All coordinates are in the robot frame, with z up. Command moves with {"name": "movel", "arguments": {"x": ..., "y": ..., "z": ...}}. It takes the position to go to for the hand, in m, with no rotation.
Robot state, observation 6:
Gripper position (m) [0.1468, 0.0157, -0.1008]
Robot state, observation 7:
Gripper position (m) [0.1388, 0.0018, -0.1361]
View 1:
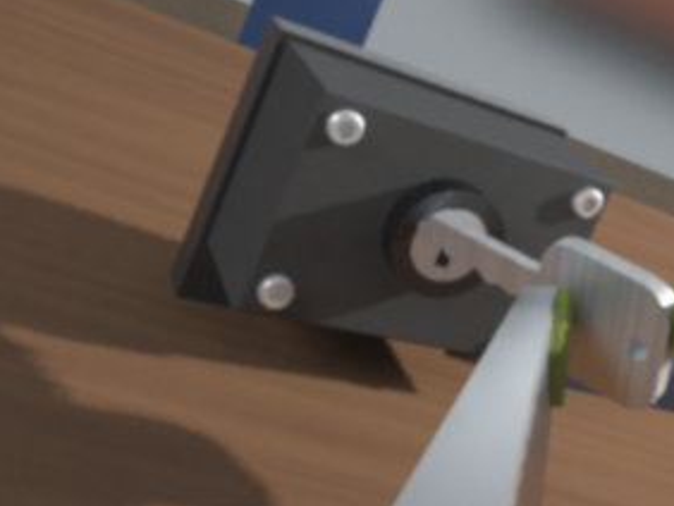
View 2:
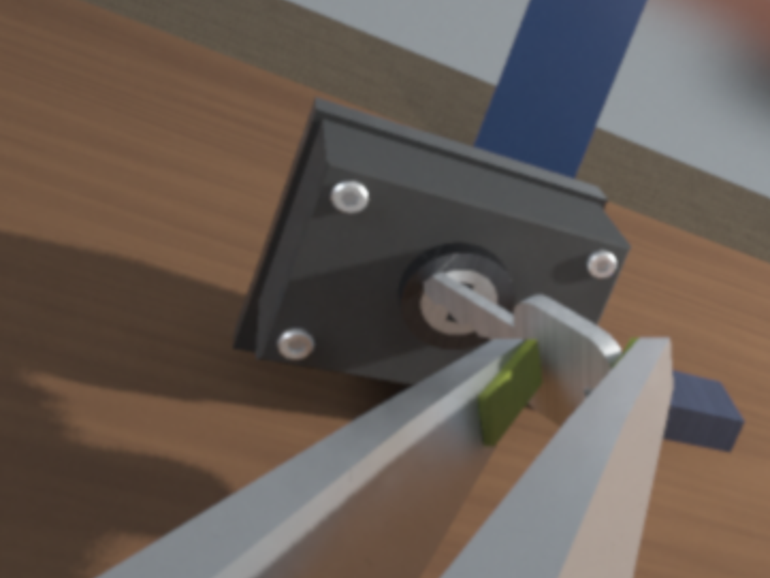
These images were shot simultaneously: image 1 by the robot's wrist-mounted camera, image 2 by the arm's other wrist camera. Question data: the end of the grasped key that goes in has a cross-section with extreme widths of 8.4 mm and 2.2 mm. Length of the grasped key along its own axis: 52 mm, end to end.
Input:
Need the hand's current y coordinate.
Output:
0.0018 m
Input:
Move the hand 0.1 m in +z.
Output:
{"name": "movel", "arguments": {"x": 0.1388, "y": 0.0018, "z": -0.0361}}
